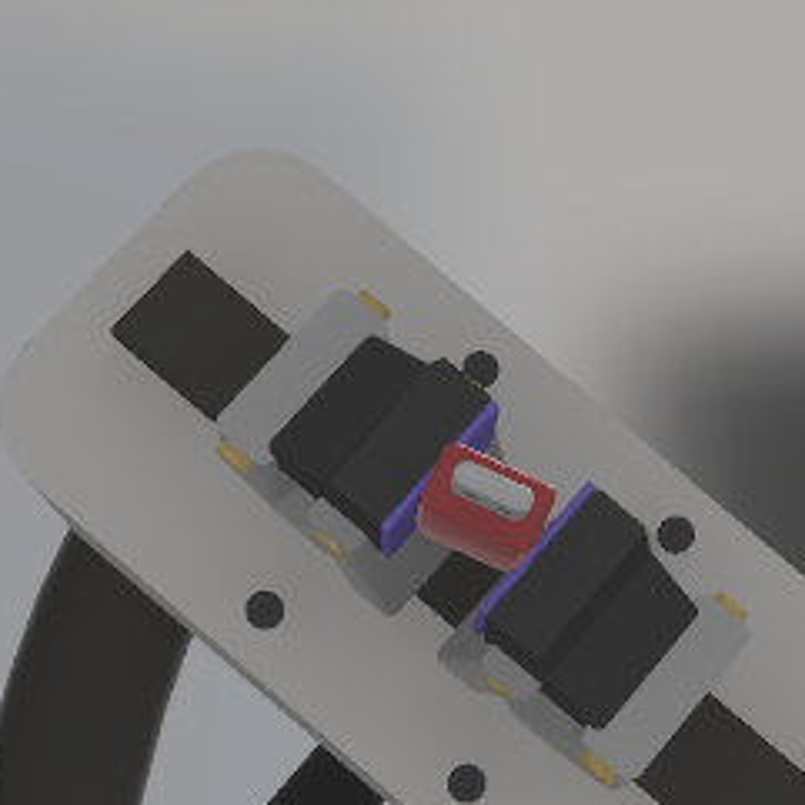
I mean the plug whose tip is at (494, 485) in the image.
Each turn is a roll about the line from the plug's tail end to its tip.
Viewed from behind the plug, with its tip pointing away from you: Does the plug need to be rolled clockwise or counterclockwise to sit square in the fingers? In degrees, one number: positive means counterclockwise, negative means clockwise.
+16.2
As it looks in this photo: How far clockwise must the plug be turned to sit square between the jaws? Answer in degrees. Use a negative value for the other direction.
+16.2
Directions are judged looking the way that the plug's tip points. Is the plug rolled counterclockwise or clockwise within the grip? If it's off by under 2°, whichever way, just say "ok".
clockwise
